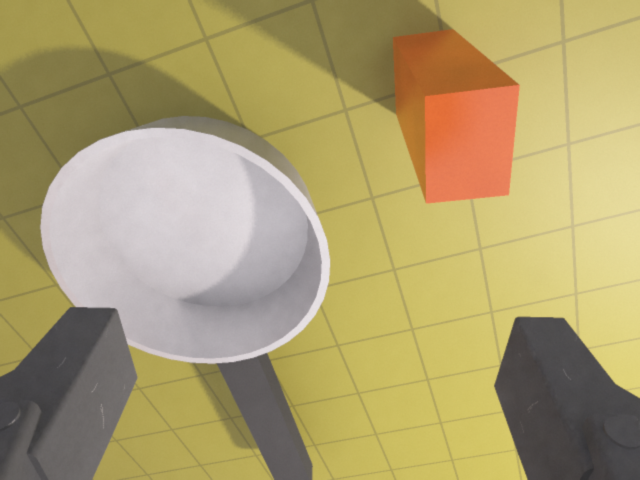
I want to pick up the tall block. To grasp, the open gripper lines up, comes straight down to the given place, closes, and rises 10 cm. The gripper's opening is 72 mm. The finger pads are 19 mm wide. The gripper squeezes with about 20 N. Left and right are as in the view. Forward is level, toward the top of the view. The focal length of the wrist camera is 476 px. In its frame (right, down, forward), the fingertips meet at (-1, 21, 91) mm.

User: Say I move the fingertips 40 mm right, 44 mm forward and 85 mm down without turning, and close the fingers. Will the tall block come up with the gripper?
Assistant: No.

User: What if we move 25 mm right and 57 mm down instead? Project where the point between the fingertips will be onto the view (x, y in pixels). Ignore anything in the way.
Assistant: (406, 205)

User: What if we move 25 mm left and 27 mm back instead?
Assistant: (204, 432)

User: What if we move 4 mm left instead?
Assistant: (295, 349)

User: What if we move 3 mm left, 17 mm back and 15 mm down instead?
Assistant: (303, 354)

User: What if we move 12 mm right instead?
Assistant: (377, 351)

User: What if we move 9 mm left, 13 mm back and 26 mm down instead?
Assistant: (281, 309)

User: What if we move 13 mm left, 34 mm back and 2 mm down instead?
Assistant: (259, 446)

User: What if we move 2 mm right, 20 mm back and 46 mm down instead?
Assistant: (328, 285)
